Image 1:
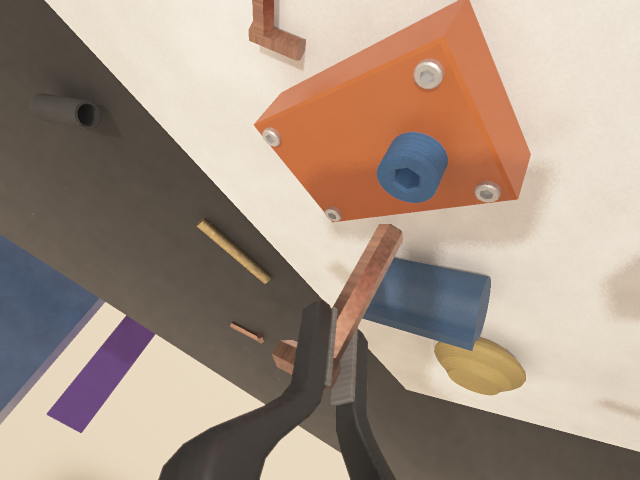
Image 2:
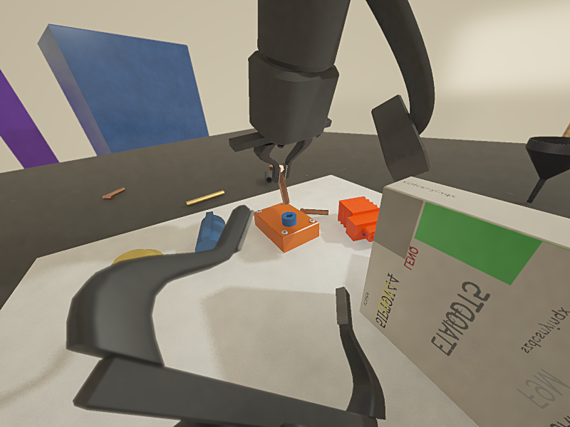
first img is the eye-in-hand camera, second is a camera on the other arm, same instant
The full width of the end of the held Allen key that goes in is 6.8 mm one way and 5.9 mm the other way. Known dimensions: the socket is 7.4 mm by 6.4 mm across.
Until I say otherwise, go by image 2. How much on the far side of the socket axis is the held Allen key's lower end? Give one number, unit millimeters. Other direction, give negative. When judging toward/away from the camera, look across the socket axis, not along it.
-2

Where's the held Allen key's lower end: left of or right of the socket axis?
left

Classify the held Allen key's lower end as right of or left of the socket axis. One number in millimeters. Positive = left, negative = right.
2

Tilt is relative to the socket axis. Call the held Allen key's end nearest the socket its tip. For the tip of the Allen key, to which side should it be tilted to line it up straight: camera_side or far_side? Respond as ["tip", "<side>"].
["tip", "far_side"]

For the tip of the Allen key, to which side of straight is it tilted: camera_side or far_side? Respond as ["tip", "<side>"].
["tip", "camera_side"]

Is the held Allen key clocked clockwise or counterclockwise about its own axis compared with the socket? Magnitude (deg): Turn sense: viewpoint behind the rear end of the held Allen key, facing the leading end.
counterclockwise, 2°

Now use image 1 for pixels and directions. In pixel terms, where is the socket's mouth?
(405, 180)

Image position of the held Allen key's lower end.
(391, 230)

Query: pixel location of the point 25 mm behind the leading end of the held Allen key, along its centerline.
(341, 323)

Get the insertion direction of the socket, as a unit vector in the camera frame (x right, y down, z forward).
[0.45, -0.75, 0.49]

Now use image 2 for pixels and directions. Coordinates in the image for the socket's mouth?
(288, 215)

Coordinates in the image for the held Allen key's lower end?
(286, 203)

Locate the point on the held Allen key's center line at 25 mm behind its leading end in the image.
(281, 179)

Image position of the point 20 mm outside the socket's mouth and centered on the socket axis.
(287, 198)

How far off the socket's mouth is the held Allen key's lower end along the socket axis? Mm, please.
15 mm

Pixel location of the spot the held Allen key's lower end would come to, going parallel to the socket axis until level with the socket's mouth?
(287, 216)

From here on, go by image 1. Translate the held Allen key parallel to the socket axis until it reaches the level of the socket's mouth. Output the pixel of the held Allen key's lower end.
(413, 186)
